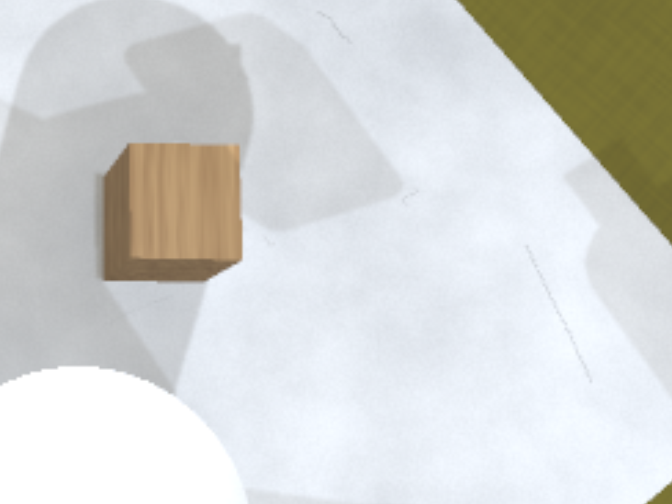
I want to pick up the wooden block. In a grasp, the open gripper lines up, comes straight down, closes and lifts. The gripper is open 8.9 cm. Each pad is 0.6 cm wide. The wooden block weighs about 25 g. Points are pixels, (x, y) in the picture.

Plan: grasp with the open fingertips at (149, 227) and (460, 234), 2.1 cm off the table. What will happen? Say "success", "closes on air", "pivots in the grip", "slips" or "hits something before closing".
hits something before closing
